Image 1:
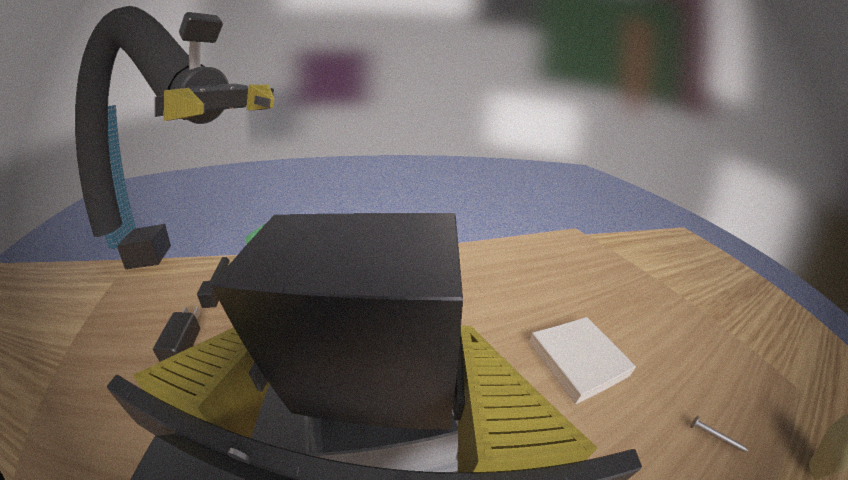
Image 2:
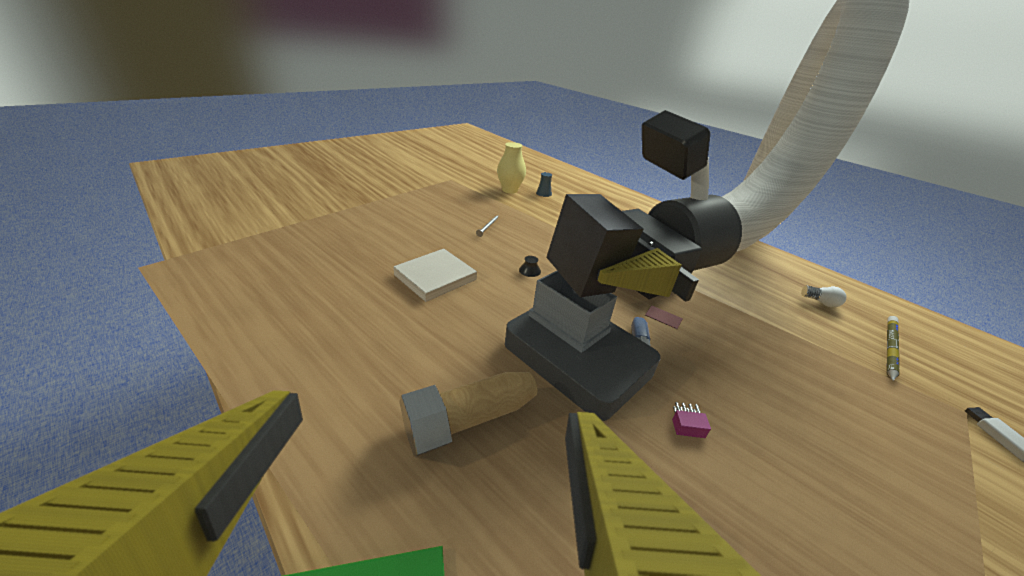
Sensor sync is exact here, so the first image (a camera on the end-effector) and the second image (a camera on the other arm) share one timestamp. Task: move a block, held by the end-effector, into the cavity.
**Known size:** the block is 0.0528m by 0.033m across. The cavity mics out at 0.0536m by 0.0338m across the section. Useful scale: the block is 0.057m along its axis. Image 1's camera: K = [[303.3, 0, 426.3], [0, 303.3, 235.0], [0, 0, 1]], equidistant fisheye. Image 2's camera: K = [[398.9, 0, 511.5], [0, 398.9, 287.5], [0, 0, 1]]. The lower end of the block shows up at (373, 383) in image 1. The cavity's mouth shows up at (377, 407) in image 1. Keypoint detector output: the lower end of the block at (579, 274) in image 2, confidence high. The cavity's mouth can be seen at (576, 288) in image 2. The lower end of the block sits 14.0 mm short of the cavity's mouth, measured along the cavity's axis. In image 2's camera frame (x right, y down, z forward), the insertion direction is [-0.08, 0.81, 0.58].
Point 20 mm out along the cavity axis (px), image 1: (374, 376)
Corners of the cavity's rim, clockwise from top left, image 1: (307, 380), (432, 365), (459, 430), (309, 453)
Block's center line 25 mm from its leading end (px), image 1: (361, 339)
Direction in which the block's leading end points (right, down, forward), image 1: [0.02, 0.86, 0.51]
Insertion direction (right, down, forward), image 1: [-0.06, 0.90, 0.42]
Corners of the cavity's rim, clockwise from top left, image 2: (539, 280), (564, 267), (615, 296), (590, 312)
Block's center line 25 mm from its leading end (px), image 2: (589, 248)
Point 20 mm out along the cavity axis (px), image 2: (581, 267)
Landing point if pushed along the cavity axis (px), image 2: (575, 288)
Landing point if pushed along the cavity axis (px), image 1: (376, 404)

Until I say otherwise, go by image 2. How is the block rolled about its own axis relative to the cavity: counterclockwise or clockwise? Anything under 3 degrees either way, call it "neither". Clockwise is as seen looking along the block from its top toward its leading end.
Clockwise

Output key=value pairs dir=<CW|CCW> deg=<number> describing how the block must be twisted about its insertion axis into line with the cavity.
dir=CCW deg=18

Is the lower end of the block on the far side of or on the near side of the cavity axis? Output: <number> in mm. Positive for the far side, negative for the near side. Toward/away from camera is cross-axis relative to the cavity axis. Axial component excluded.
-1

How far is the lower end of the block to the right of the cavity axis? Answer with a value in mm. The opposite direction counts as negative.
0

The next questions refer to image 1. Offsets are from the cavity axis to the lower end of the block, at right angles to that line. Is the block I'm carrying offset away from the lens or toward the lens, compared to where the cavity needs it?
It's offset away from the lens.

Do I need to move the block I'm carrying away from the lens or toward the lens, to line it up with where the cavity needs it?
I need to move it toward the lens.
